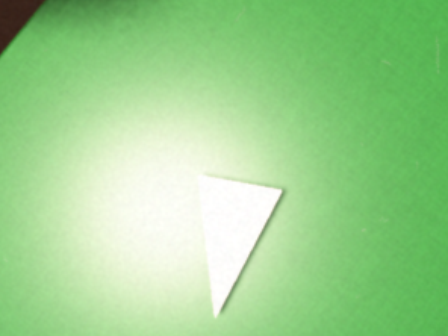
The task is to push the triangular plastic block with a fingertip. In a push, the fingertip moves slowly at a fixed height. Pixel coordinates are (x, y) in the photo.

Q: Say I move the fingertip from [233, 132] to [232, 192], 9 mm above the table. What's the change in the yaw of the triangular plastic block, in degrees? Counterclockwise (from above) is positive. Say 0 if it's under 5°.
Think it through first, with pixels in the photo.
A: In the photo, it goes mostly down.
The center of mass is at [232, 226].
The push's line passes through the center of mass.
Pushing down, through the center of mass, slides it with almost no turn.
Answer: 0
